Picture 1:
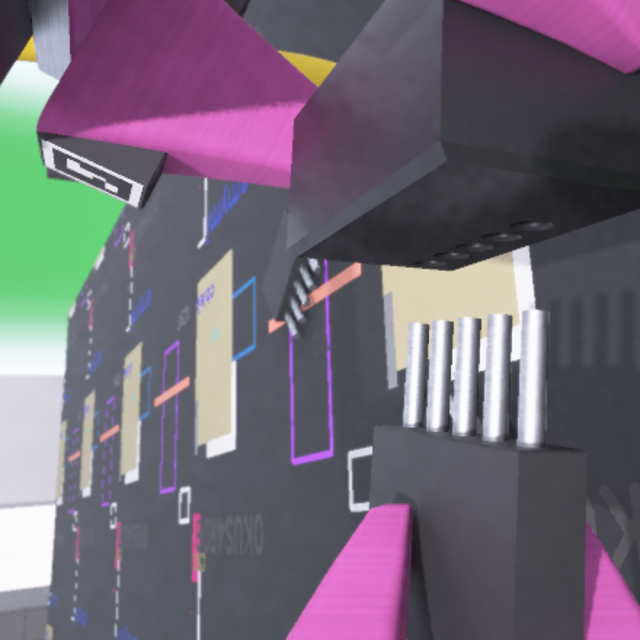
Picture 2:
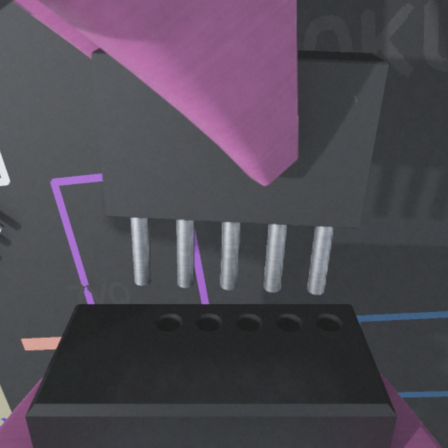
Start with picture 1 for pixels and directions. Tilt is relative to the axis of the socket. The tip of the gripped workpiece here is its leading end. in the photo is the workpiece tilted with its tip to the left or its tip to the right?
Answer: right
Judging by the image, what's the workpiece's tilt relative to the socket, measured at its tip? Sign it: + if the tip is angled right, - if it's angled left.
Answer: 2°
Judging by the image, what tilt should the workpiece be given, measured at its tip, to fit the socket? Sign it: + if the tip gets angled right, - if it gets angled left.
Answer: -2°
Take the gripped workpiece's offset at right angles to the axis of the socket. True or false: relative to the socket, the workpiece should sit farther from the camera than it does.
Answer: True
